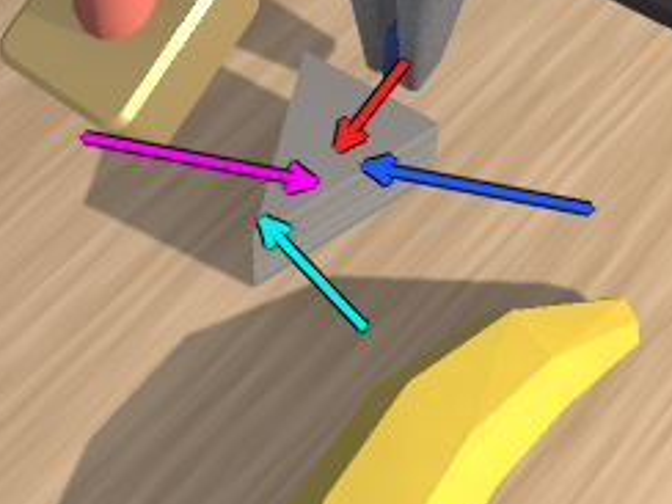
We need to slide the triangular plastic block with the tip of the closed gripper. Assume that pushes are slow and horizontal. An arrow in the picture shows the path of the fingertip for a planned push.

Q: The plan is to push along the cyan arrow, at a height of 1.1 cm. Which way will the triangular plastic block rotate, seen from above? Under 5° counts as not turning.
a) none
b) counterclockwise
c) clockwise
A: c
